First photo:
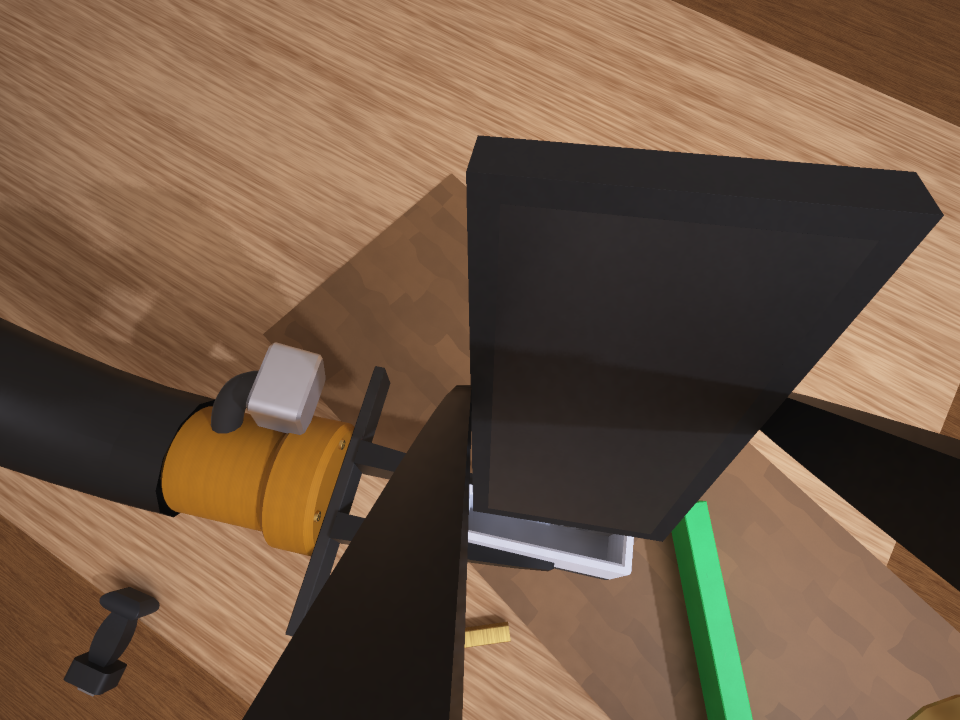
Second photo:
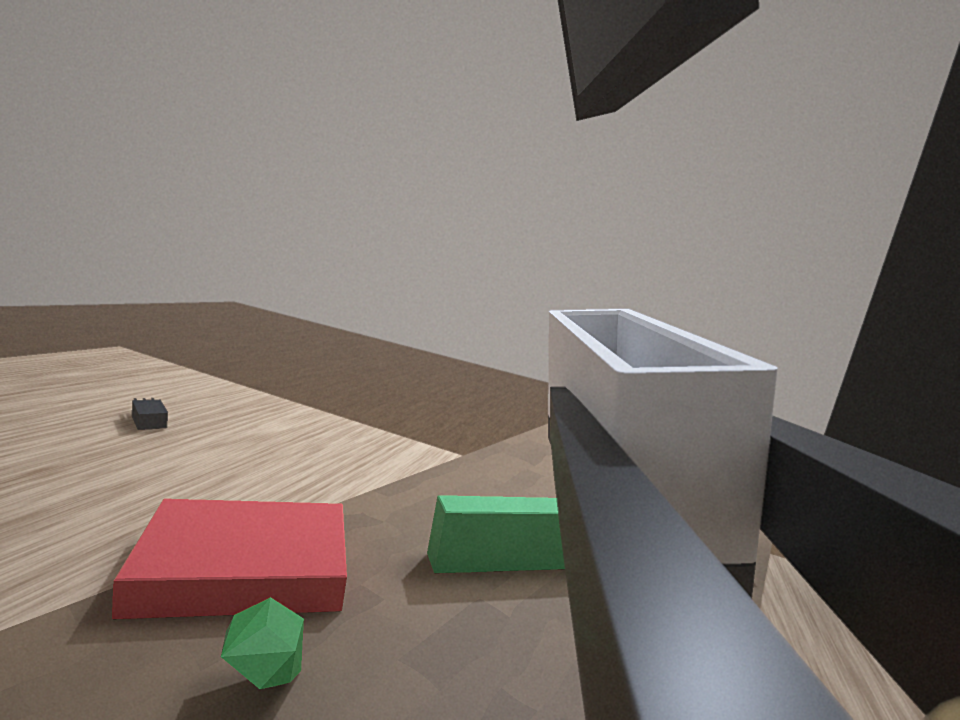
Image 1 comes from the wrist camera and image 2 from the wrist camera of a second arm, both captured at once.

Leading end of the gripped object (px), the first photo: (566, 511)
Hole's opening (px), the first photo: (544, 527)
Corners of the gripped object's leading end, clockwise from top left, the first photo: (478, 483), (661, 512), (662, 541), (473, 511)
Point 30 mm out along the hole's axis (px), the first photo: (554, 516)
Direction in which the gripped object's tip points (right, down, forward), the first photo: [0.00, 0.61, 0.79]
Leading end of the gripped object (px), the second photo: (639, 82)
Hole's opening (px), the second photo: (625, 329)
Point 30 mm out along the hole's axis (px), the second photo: (631, 188)
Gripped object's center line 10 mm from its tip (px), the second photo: (632, 27)
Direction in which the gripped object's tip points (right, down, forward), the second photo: [0.22, 0.94, 0.27]
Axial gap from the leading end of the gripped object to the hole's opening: 50.7 mm
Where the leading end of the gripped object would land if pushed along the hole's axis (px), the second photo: (628, 328)
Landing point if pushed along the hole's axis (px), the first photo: (547, 531)
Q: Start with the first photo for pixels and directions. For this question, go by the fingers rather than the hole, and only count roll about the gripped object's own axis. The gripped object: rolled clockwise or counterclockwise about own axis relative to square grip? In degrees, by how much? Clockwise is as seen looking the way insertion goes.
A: Clockwise, 9 degrees
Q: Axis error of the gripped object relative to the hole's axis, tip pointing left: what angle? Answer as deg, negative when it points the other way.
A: -1
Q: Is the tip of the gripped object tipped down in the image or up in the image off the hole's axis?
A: Down
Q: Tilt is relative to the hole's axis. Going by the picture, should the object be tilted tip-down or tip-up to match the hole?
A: tip-up
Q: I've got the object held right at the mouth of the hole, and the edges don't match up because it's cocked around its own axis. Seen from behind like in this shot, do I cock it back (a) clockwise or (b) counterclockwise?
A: a
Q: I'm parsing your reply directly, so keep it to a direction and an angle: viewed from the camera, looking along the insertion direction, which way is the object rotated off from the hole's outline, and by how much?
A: counterclockwise 2°
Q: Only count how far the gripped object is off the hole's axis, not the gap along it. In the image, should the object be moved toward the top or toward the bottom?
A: Top
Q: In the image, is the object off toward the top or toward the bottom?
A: Bottom
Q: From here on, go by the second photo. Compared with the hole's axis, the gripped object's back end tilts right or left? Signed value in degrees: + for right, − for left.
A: -10
